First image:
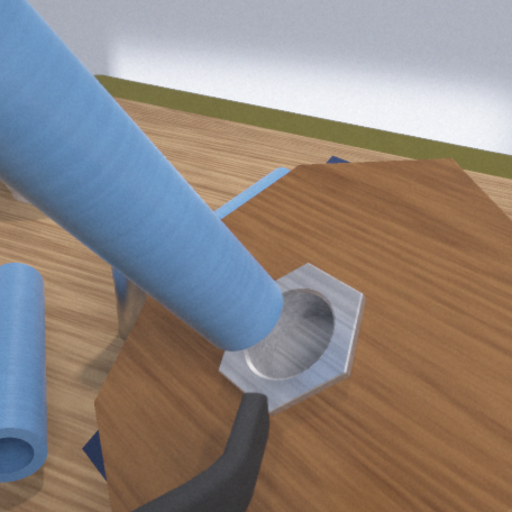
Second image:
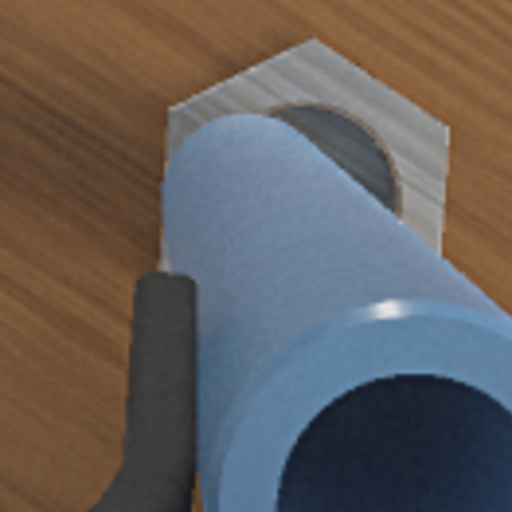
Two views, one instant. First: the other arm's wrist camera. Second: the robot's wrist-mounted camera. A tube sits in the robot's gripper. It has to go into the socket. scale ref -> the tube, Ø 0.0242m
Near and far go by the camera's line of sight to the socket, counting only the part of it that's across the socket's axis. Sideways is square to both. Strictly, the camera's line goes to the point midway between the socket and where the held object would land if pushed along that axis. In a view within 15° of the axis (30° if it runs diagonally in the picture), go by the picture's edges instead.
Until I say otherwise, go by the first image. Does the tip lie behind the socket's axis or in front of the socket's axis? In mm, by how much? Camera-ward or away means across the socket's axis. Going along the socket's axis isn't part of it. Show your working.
Tip at [243, 311], socket at [288, 332]
Gap along the axis ≈ 10.7 mm
Pushed straight in, it lands at [264, 329]
Its miss has a component of 19.8 px away from the viewer
Scale that way ≈ 2.54 px/mm
Offset = 19.8 / 2.54 = 7.8 mm
So: behind, 7.8 mm

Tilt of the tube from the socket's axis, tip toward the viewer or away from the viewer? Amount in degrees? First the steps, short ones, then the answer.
If it were straight, the tube would be seen about 47° from end-on
It's seen about 44° from end-on
Its back end leans 47 - 44 = 3° toward the viewer, so its tip points away from the viewer
So: away, 3 degrees
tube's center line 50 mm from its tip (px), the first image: [115, 192]
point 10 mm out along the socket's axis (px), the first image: [270, 315]
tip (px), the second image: [246, 198]
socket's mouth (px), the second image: [303, 200]
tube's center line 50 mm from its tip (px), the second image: [278, 258]
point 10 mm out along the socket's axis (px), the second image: [306, 209]
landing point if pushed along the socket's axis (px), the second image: [245, 189]
